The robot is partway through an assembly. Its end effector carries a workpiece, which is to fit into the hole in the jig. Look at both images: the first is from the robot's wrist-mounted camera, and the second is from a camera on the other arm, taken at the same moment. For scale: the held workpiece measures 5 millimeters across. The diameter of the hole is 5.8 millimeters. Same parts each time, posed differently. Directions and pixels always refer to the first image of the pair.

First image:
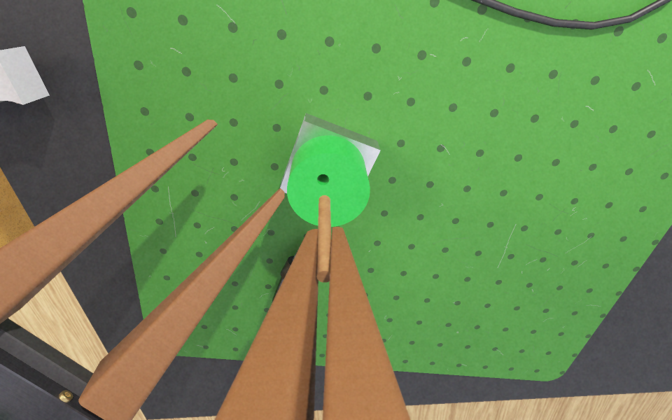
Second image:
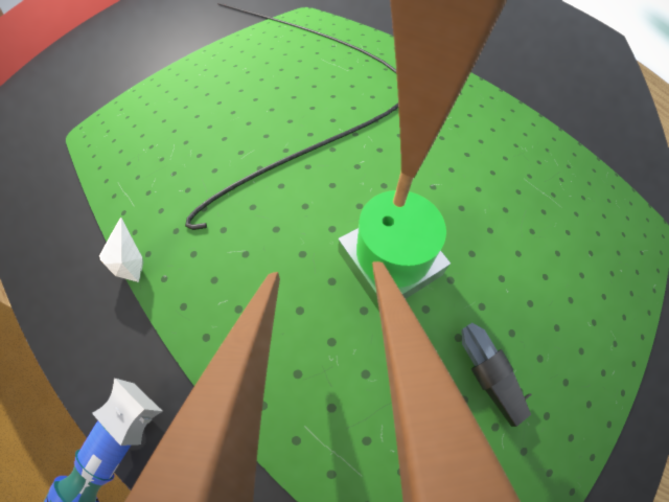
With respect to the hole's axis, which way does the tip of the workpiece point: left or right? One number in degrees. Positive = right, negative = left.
-1
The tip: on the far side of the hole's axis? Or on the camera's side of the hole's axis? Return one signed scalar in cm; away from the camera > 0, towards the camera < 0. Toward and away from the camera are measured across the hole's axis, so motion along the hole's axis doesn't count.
0.25
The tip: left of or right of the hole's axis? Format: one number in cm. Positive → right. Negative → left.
0.08
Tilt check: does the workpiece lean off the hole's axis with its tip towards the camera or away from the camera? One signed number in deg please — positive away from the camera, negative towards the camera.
-1

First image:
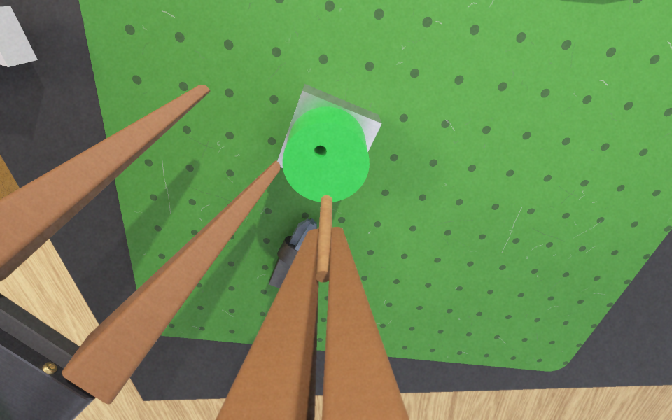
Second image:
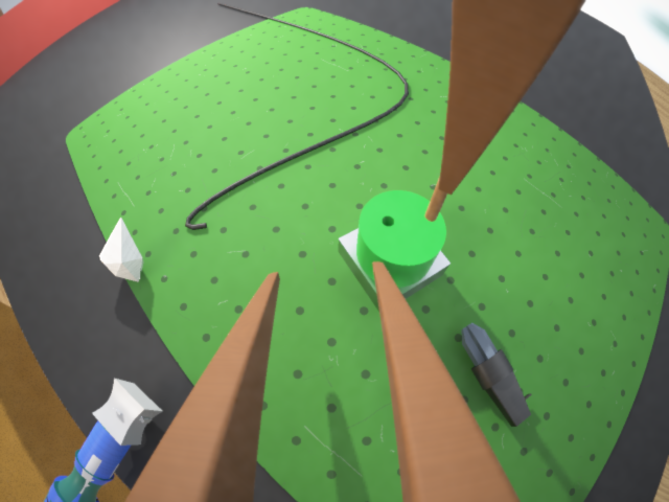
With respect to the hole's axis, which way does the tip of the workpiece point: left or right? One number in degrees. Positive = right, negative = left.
0
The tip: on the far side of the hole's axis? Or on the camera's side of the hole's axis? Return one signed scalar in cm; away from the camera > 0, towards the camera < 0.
1.62
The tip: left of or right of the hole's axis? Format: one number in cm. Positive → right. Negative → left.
0.42
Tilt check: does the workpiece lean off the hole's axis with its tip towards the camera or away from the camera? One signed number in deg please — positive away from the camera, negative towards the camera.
0

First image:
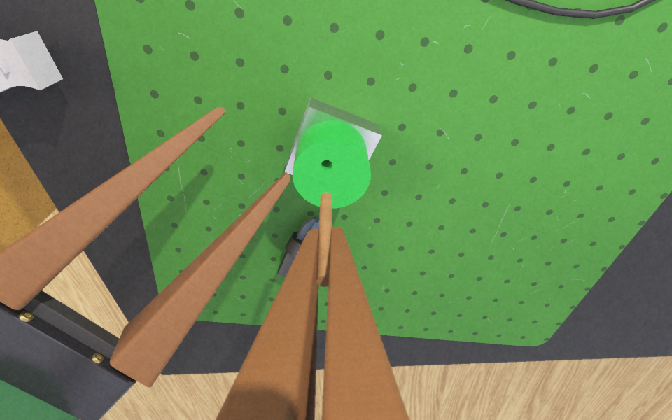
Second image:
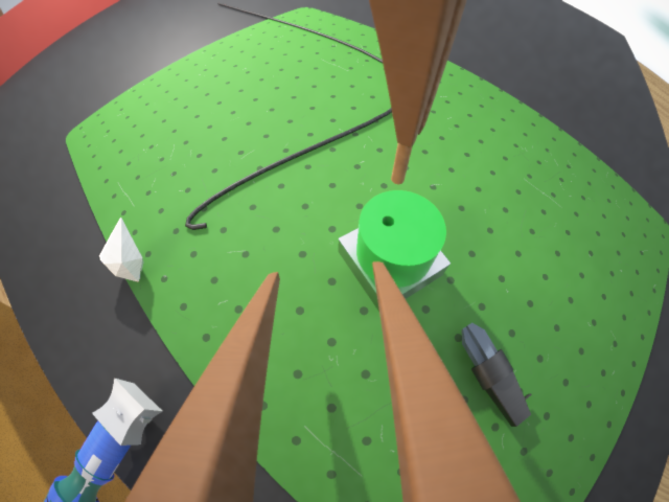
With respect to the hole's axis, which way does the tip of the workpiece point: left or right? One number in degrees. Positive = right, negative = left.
0
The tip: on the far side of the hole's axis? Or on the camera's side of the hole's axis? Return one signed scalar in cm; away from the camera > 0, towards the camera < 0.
-0.02
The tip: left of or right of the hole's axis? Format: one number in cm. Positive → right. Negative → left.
0.01
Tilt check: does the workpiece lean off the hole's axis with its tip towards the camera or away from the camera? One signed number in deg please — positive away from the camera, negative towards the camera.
0

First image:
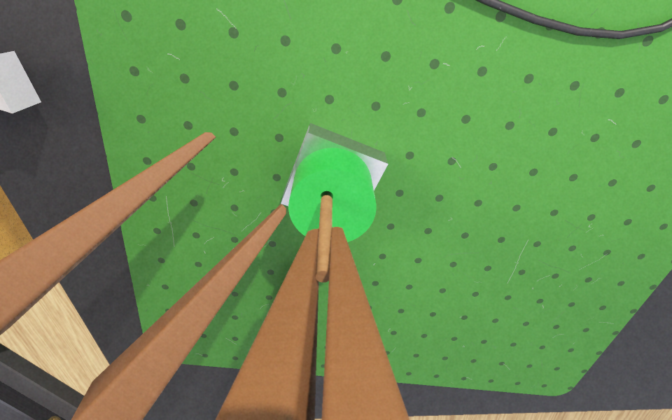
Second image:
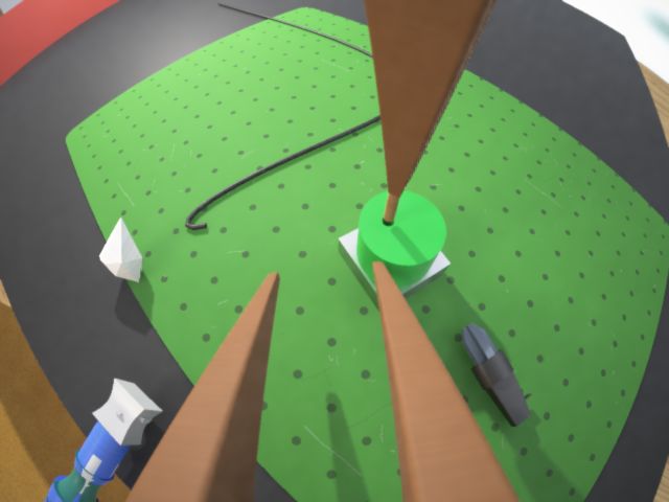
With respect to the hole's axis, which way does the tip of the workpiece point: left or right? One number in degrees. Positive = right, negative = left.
0
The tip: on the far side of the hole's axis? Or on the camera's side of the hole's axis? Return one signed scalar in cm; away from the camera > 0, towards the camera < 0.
0.00
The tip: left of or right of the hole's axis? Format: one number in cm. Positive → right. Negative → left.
0.00
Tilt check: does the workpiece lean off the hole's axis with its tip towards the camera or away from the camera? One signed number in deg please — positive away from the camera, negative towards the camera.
0
